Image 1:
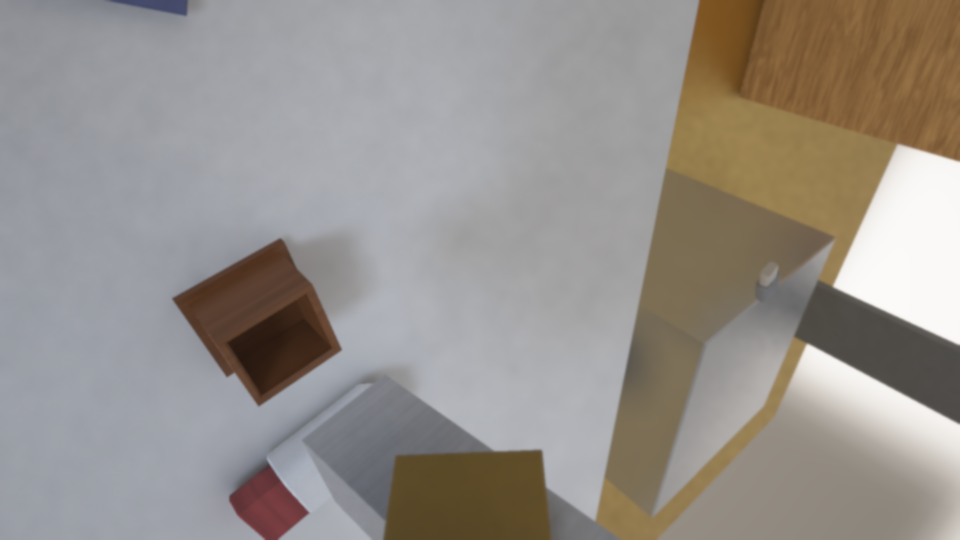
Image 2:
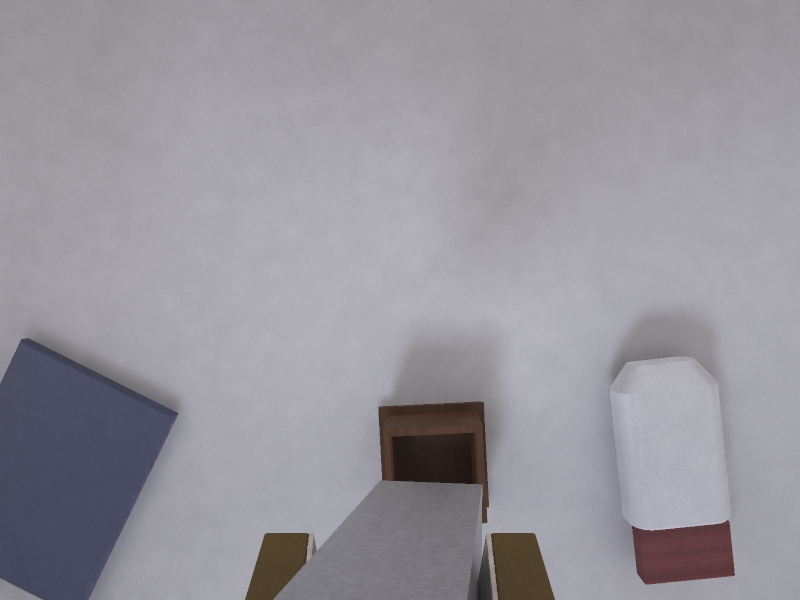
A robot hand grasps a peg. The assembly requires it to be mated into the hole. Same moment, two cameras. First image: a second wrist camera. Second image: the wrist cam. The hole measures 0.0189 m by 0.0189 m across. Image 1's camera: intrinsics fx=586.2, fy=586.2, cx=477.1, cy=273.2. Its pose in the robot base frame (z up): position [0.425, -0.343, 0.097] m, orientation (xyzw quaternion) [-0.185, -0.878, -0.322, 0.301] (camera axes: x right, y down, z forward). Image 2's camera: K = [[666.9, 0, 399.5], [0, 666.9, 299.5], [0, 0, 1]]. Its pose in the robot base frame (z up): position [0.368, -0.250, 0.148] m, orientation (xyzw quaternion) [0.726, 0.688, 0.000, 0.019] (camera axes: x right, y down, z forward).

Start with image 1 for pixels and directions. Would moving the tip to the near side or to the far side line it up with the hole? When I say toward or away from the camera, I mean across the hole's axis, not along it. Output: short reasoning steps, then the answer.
Image 1: tip at (356, 435), hole at (284, 346)
Image 2: tip at (431, 532), hole at (435, 476)
Let g be the gap along the axis, d the offset away from image 1's camera, and s the offset to the right in image 1
s ≈ -0.4 mm
In image 1 it looks 21.2 mm out along the axis: 0.69 g + 0.72 d = 21.2
In image 2 it looks -1.7 mm across the axis (right is positive): 1.0 d - 0.09 s = -1.7
Solving: g = 32.5 mm, d = -1.7 mm
Answer: far side
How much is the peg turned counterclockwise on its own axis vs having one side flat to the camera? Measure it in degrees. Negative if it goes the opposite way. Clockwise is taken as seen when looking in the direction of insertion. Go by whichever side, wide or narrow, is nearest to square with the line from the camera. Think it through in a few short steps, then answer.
Across its tip, its midline runs from (321, 465) to (389, 408)
Square to the camera, that would run from (326, 471) to (385, 401)
So it's rolled about 16° clockwise
Answer: -16
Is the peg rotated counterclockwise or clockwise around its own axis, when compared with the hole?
clockwise
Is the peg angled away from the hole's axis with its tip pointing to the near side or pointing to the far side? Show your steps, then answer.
Tip at (356, 435)
10 mm back along its center line: (389, 463)
If it were straight, that would be at (386, 471)
The difference has a component of 3.1 px to the near side
At about 3.02 px/mm, that's 3.1 / 3.02 = 1.0 mm
Its tail end leans asin(1.0 / 10) = 6° that way, so its tip points to the far side
Answer: far side
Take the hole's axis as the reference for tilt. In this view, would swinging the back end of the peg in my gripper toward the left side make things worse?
No
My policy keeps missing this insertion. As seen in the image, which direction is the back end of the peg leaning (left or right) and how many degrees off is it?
Right, 7 degrees
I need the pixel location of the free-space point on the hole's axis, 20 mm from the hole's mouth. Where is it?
(329, 399)
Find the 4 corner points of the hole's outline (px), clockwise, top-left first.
(228, 343), (307, 294), (333, 349), (262, 397)
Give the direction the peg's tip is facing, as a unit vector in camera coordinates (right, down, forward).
[-0.70, -0.31, 0.64]
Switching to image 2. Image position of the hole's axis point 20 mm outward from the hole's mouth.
(438, 505)
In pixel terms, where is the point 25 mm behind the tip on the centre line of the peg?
(413, 580)
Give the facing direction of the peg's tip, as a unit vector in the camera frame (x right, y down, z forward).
[0.15, 0.07, 0.99]
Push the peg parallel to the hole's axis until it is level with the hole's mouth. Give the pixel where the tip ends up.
(428, 479)
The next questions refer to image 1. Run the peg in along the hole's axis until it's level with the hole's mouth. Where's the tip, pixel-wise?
(279, 343)
